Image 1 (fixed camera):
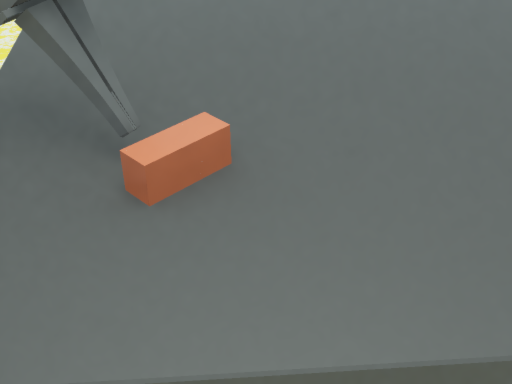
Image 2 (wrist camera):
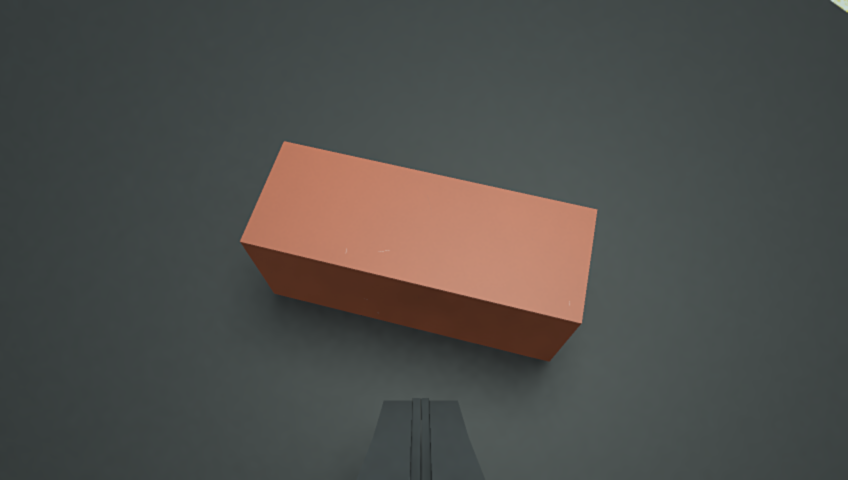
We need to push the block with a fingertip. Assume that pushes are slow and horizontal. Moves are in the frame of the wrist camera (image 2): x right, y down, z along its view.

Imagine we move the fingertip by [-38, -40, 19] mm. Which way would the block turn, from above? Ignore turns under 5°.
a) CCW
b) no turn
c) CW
c

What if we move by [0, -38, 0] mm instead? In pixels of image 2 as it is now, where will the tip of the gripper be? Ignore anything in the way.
[420, 249]
